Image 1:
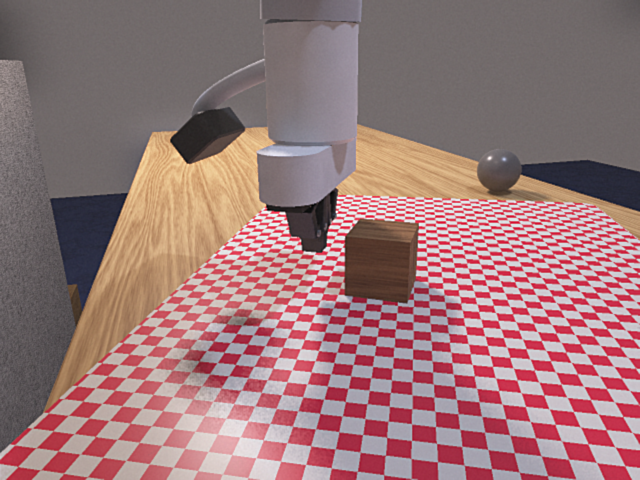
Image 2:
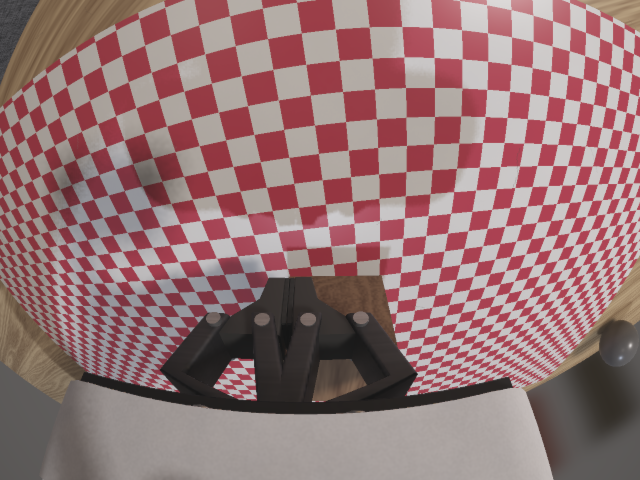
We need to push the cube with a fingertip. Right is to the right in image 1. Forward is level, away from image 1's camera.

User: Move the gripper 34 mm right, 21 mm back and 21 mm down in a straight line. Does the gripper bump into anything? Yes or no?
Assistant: Yes
